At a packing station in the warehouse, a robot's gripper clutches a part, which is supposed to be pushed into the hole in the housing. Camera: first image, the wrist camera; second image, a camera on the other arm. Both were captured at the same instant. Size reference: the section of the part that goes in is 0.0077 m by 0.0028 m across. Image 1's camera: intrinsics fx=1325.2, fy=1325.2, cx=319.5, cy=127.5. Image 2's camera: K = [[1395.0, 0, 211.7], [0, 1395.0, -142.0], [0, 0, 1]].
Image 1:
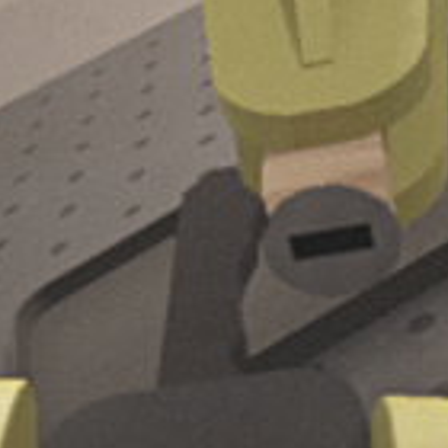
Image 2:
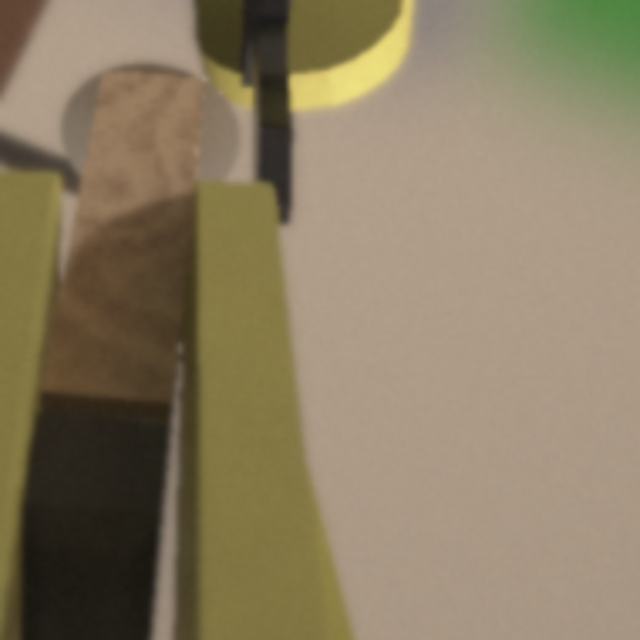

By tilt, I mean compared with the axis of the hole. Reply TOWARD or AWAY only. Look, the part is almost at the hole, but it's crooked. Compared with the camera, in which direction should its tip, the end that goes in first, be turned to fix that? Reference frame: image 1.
AWAY
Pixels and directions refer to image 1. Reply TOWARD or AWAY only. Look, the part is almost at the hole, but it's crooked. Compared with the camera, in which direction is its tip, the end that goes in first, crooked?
TOWARD
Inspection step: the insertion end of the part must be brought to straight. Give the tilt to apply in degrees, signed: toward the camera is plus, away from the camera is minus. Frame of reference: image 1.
-2°
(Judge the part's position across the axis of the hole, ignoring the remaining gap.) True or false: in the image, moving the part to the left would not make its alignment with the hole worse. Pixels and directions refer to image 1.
False
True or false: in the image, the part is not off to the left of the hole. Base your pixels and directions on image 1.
False
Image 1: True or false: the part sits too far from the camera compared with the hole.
False
